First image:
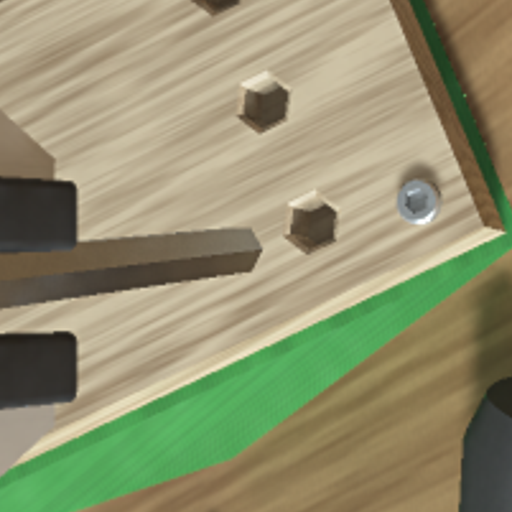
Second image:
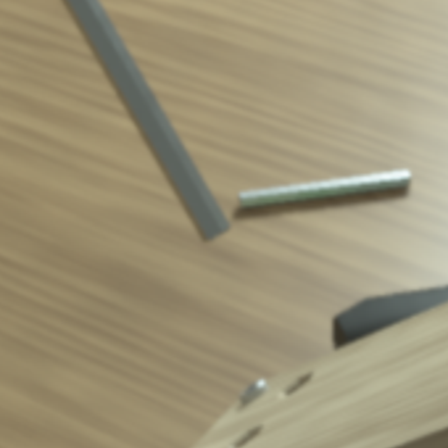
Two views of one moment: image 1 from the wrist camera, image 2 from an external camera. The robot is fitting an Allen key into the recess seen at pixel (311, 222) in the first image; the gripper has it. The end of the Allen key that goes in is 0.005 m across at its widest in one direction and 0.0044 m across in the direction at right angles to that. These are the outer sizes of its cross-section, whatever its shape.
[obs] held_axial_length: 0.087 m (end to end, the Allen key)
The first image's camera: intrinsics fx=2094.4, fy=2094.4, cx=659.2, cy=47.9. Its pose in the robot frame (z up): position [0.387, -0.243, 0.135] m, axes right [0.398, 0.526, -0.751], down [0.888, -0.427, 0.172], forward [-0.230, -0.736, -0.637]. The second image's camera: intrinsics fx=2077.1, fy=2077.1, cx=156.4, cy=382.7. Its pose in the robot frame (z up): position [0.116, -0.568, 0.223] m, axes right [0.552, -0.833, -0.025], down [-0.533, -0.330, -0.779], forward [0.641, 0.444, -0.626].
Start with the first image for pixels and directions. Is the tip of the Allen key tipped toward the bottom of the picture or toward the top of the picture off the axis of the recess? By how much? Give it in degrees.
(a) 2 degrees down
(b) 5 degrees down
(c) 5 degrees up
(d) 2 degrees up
c
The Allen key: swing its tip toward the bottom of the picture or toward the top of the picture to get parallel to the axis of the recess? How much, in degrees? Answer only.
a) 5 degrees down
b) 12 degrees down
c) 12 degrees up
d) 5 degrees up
a
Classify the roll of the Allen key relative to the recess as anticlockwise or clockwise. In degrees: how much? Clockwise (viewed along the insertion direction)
23 degrees clockwise
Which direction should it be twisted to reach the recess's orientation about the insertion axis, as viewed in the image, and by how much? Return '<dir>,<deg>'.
counterclockwise,23
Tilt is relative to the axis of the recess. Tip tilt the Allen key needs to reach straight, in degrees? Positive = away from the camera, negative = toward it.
-4°
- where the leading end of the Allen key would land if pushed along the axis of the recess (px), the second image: [310, 368]
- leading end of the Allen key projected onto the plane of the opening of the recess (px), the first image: [332, 264]
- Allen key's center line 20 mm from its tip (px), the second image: [152, 124]
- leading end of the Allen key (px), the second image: [218, 236]
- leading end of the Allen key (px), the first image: [239, 249]
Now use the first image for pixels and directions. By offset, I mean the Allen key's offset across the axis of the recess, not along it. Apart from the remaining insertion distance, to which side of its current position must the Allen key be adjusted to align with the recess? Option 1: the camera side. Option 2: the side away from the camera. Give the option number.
2
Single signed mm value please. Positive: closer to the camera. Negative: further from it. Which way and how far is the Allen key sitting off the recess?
3.4
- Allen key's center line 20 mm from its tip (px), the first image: [160, 259]
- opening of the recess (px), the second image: [295, 385]
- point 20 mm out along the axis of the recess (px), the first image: [239, 207]
